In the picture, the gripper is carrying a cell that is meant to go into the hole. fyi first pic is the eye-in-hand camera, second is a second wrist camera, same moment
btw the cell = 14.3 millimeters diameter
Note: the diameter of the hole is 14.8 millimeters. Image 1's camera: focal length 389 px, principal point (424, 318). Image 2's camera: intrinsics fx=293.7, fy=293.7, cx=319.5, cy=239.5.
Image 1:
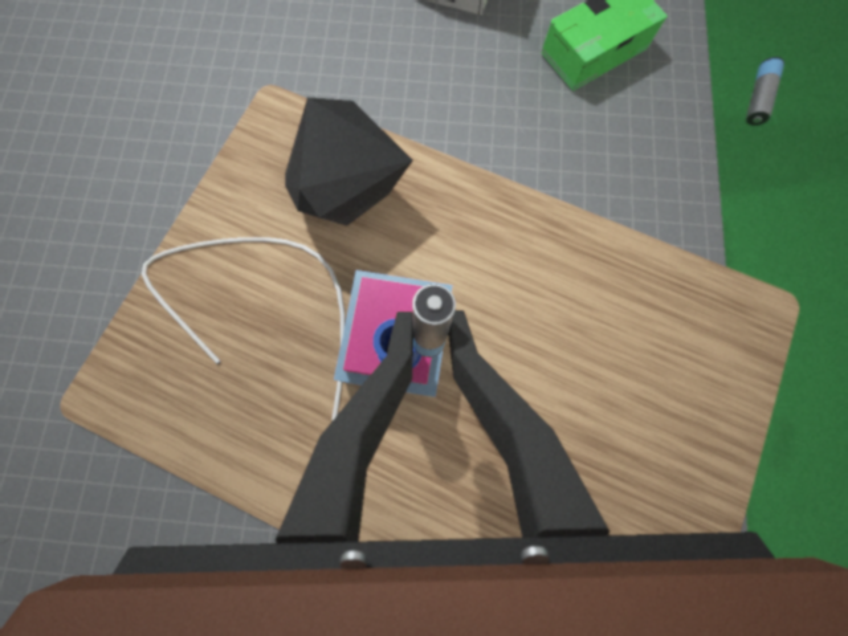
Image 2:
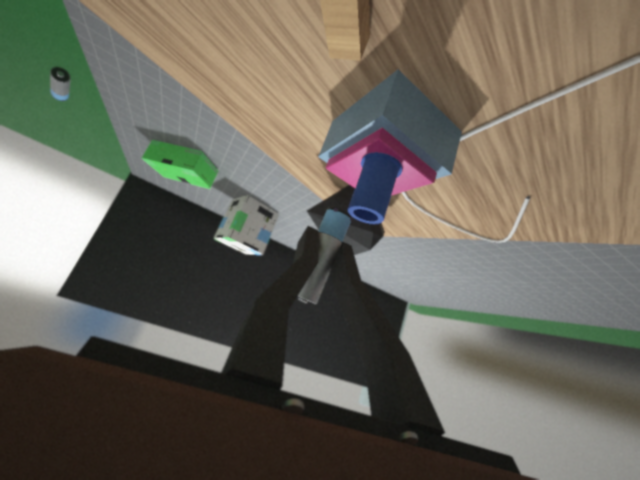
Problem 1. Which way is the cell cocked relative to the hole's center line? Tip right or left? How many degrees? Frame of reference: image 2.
3.8° right
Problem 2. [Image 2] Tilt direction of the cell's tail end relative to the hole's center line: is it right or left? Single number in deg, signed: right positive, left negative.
-3.8
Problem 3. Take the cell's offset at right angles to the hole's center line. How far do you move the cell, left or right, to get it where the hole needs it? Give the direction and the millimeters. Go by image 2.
13.8 mm right
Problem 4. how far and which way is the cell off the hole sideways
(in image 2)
13.8 mm left
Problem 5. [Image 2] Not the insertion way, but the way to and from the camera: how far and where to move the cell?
7.5 mm farther from the camera
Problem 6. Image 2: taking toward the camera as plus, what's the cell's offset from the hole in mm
+7.5 mm
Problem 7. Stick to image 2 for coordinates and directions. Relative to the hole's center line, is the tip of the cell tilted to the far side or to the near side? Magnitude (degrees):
5.1° to the near side
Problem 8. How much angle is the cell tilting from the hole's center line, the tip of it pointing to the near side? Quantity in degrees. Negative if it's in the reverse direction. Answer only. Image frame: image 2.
5.1
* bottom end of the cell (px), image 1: (428, 342)
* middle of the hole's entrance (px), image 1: (395, 340)
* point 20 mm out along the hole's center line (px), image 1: (391, 333)
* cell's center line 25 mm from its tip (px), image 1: (431, 325)
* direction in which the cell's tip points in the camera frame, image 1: [-0.02, 0.31, 0.95]
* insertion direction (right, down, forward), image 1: [0.00, 0.21, 0.98]
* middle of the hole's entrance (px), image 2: (365, 215)
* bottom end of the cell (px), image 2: (340, 212)
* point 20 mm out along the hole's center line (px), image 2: (355, 247)
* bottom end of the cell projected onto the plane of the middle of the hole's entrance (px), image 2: (343, 202)
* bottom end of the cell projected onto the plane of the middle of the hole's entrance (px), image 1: (428, 344)
